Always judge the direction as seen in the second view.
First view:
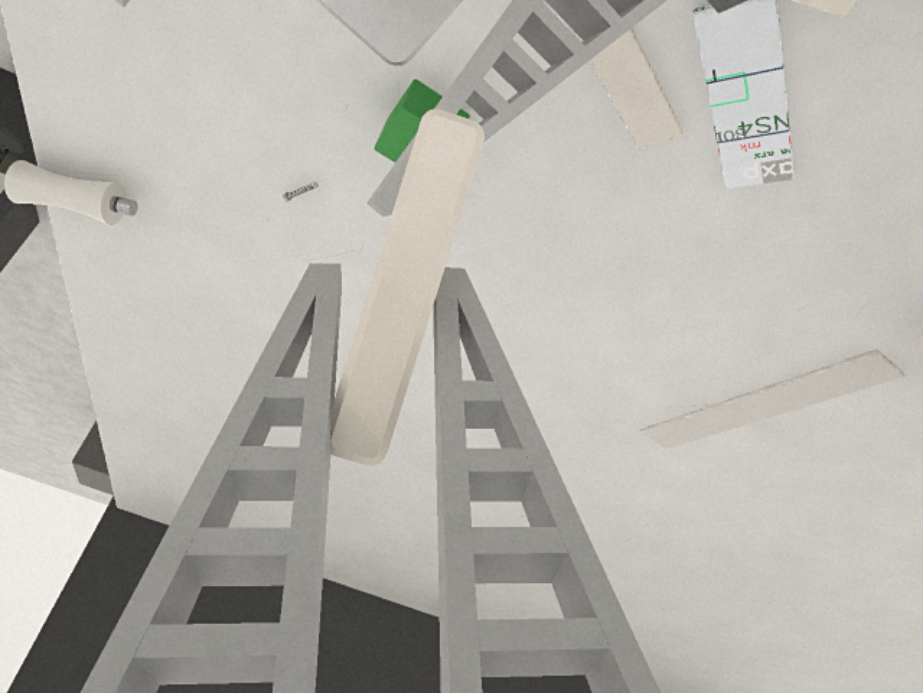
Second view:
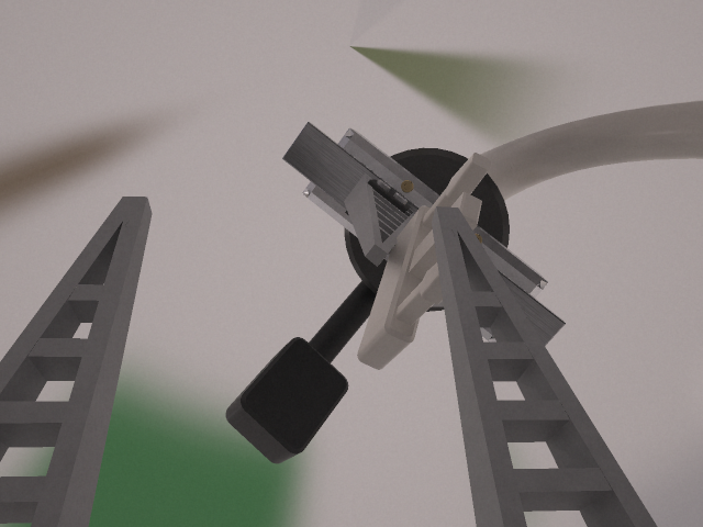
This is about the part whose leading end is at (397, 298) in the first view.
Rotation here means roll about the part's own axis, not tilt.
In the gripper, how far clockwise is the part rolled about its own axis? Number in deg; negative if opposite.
-15.9
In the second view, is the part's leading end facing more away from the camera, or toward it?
toward
